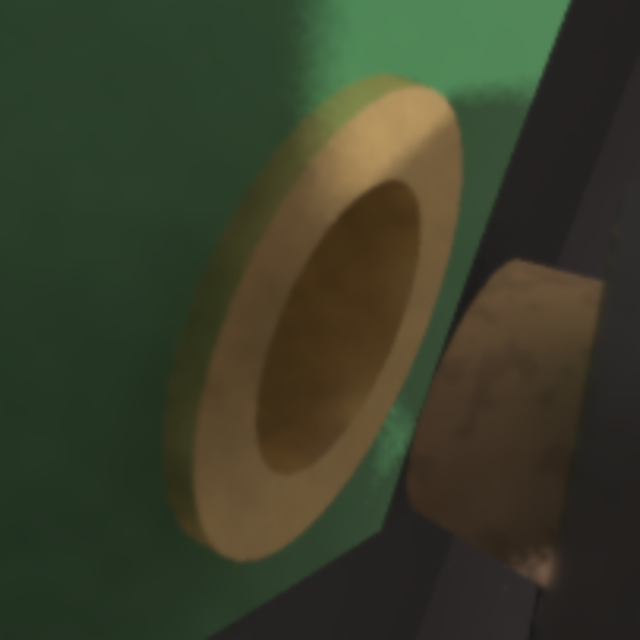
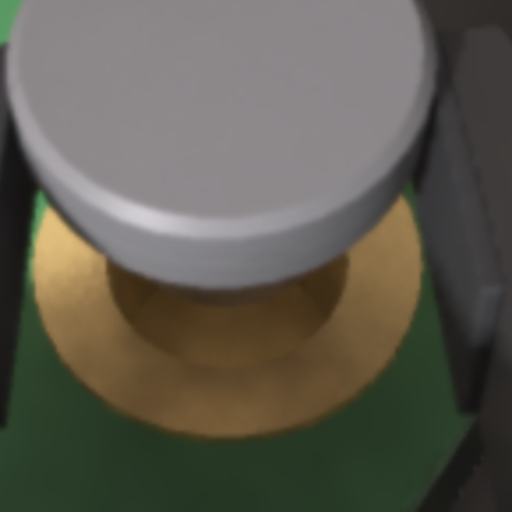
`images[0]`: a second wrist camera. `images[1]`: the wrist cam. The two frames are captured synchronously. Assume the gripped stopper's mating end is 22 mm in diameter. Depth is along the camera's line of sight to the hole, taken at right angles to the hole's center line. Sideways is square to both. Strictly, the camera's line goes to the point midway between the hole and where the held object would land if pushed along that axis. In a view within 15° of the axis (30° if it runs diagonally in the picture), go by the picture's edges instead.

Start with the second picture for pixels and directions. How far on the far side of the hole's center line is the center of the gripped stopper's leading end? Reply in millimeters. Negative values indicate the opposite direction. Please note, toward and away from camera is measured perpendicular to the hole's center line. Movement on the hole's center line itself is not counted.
0.0
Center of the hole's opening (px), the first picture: x=344, y=330
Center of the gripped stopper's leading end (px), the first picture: x=471, y=386
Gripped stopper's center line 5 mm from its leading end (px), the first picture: x=537, y=414
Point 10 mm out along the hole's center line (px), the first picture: x=469, y=386
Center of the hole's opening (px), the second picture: x=227, y=258
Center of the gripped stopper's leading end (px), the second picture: x=225, y=211
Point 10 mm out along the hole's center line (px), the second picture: x=225, y=212
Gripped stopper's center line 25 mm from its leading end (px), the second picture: x=220, y=58
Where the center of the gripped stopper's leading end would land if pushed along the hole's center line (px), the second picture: x=227, y=258
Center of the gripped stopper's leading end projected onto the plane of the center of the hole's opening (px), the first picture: x=345, y=330
